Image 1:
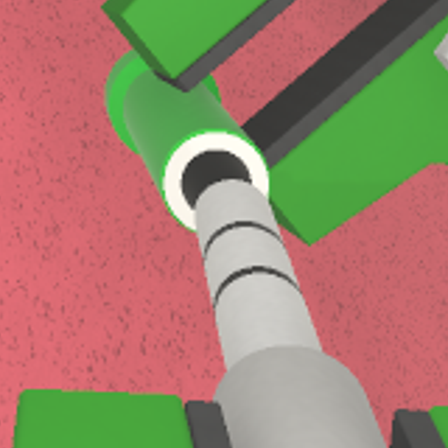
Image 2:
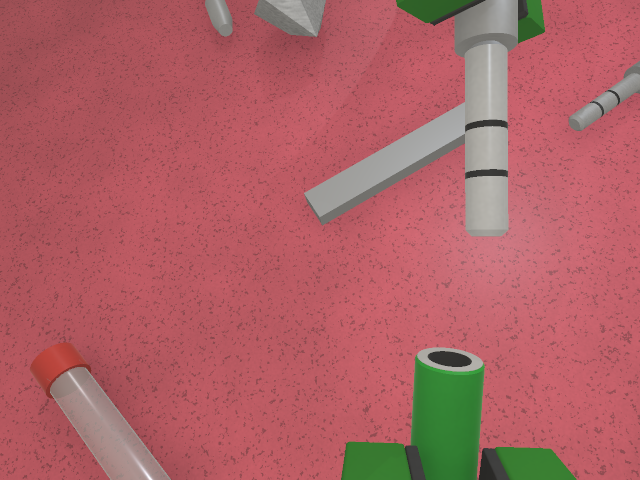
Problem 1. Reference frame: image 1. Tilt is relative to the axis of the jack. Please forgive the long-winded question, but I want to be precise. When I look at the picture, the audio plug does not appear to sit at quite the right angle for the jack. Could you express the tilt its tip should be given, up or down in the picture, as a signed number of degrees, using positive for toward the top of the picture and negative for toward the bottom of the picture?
-6°
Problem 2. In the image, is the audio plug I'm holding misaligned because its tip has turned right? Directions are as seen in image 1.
Yes
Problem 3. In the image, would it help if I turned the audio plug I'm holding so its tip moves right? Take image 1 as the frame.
No
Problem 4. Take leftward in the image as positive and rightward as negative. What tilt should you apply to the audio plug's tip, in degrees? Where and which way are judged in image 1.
5°
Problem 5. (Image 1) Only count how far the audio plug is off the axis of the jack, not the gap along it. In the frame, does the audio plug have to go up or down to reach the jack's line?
It has to go down in the frame.
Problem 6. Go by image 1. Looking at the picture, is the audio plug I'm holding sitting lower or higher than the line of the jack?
higher
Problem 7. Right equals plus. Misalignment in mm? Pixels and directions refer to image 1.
-2.6 mm
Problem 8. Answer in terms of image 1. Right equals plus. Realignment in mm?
2.6 mm
